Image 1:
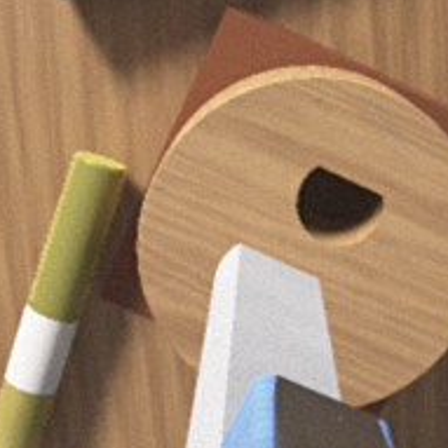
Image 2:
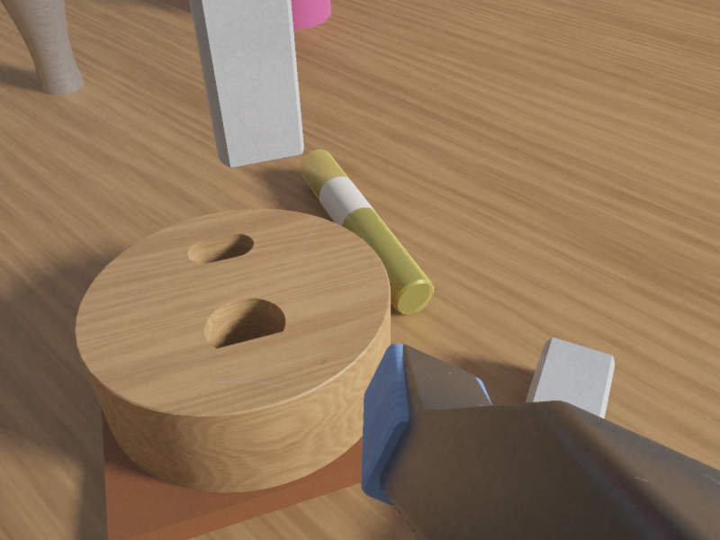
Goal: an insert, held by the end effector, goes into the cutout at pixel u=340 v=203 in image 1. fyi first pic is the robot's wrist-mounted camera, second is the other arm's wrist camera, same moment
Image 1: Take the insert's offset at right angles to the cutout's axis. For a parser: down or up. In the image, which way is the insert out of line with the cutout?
down
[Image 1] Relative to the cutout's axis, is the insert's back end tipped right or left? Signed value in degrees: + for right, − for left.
0.0
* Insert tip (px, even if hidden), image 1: (266, 286)
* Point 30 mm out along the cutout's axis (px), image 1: (351, 234)
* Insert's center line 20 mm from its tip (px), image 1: (266, 320)
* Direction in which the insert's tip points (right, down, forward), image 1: [0.02, -0.23, 0.97]
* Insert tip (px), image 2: (261, 151)
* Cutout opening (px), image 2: (245, 324)
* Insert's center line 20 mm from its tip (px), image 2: (250, 71)
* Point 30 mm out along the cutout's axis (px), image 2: (227, 230)
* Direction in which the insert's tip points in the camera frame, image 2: [0.03, 0.78, 0.63]
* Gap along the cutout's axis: 41 mm
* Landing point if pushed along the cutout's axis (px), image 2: (278, 280)
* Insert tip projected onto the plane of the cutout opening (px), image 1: (266, 235)
